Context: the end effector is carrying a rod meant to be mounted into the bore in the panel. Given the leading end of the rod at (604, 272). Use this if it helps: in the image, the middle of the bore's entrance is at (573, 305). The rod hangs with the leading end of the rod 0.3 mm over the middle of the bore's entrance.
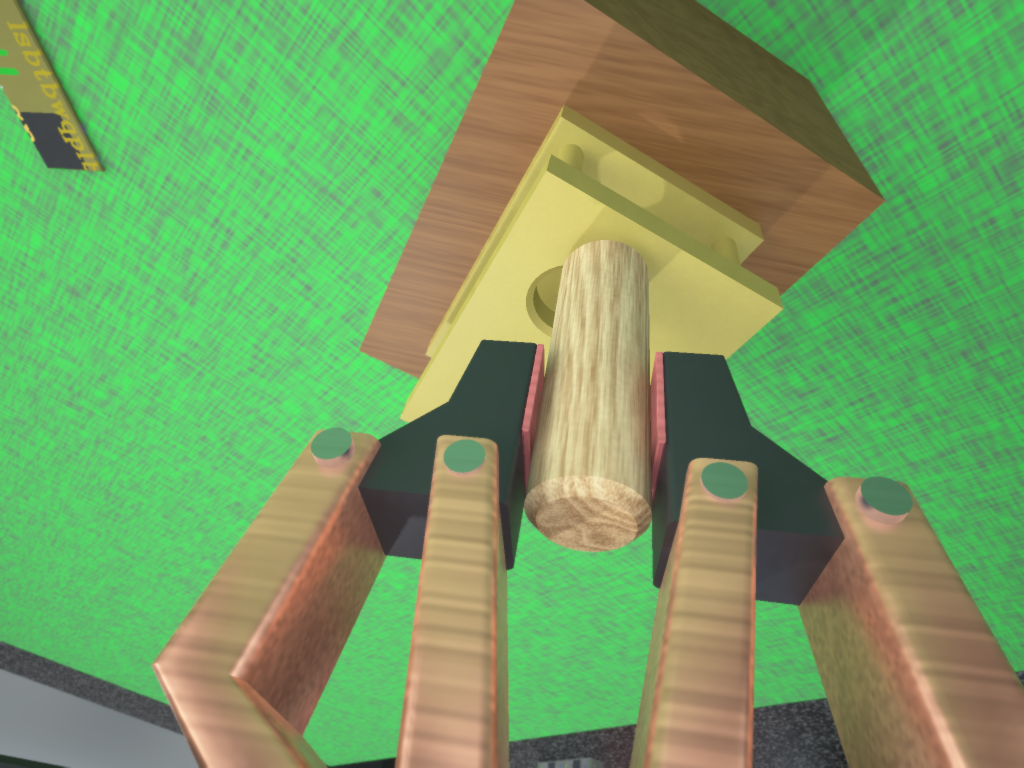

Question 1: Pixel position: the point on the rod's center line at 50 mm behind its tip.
(586, 516)

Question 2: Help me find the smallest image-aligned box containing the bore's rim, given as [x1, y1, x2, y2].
[532, 270, 614, 337]

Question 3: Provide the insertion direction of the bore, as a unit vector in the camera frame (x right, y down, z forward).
[0.16, -0.69, 0.71]

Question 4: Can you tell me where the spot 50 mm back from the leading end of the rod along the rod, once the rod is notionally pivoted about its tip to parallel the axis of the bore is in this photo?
(585, 510)

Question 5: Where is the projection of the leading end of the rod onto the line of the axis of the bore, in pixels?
(572, 306)

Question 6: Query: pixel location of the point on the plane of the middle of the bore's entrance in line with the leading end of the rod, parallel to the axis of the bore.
(605, 271)

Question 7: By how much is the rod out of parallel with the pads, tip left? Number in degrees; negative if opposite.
0

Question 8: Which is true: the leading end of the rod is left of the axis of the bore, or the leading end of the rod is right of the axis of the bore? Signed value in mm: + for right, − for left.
5

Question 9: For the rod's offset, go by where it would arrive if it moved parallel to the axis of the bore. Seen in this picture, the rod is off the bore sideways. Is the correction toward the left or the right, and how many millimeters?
Toward the left, 5 mm

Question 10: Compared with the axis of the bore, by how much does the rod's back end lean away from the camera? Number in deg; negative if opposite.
1

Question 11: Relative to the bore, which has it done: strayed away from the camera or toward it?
toward
